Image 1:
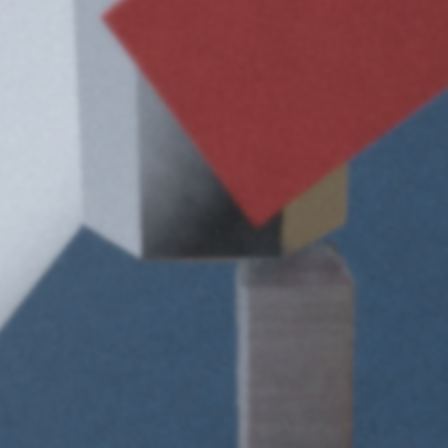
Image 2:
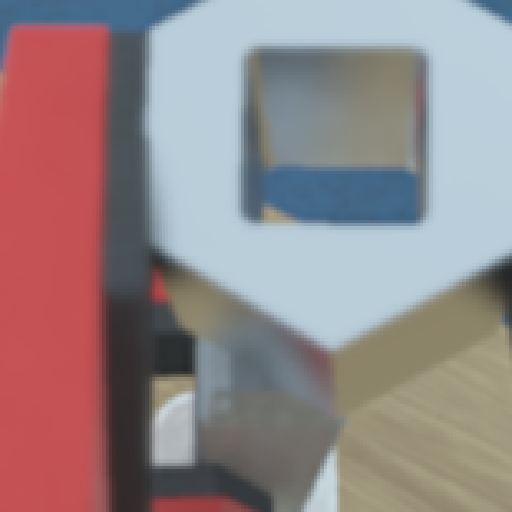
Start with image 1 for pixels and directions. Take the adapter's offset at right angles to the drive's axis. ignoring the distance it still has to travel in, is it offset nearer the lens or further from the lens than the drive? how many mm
further from the lens, 4.0 mm
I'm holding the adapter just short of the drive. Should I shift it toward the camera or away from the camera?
I should shift it toward the camera.
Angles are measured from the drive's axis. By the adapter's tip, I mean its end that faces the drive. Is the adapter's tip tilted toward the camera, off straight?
No.
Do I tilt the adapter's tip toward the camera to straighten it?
Yes.
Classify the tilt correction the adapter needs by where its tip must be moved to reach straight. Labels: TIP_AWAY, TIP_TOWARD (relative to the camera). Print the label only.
TIP_TOWARD
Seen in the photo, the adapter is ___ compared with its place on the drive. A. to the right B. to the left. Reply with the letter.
B
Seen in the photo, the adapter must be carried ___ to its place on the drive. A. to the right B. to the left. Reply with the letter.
A
